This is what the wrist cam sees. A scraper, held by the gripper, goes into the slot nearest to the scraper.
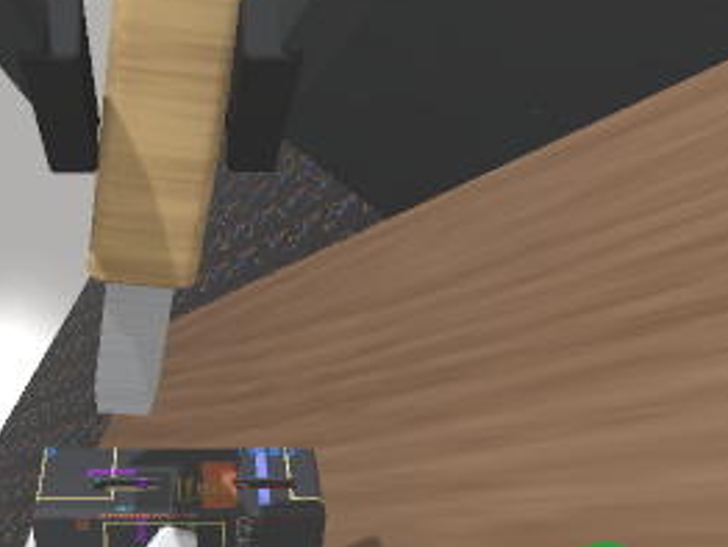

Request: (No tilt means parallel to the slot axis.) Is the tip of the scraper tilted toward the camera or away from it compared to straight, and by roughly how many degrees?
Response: Away from the camera, 4°
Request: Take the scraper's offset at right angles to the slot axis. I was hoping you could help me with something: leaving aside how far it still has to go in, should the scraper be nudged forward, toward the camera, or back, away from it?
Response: back
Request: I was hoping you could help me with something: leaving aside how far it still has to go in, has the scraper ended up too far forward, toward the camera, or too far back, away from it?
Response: forward
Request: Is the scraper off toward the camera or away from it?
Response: toward
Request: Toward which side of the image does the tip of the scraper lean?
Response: Left
